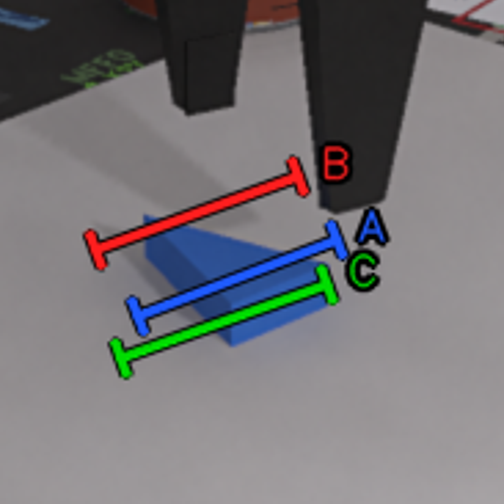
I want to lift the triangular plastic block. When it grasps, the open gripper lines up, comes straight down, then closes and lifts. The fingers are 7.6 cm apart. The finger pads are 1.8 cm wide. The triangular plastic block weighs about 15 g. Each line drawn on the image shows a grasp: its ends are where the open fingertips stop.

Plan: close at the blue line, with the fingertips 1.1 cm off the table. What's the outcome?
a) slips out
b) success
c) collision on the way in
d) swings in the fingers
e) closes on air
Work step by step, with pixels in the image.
Open fingertips: (137, 316) and (336, 240)
Way in: clear.
The fingers overlap it by 0.3 cm from their tips.
Width at the pads: 3.3 cm
Once gripped, the pads press on it about 15° from head-on.
Weight: about 15 g
Center of mass: (233, 281), 0.5 cm horizontally from the middle of where it's gripped
The pads can hold that.
Answer: b
